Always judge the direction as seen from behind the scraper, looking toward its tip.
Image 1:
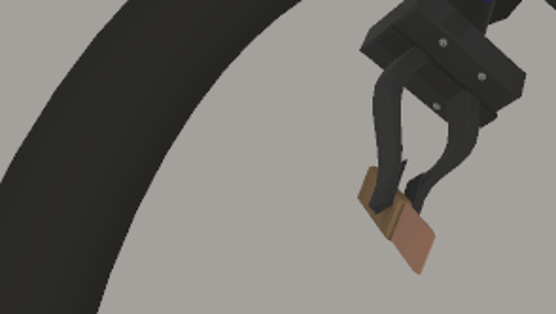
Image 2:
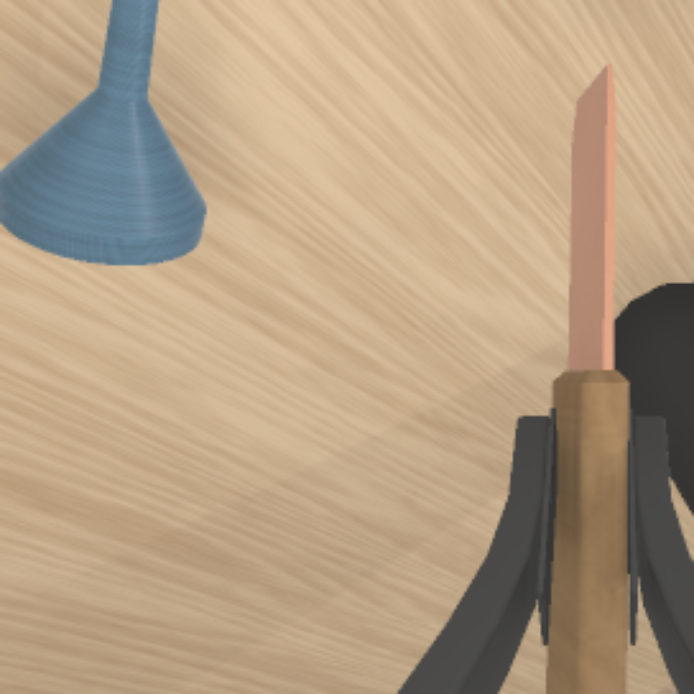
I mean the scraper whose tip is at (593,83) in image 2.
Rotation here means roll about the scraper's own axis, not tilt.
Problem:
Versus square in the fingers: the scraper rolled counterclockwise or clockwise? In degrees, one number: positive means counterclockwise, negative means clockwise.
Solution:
-18
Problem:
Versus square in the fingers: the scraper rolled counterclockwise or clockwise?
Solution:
Clockwise
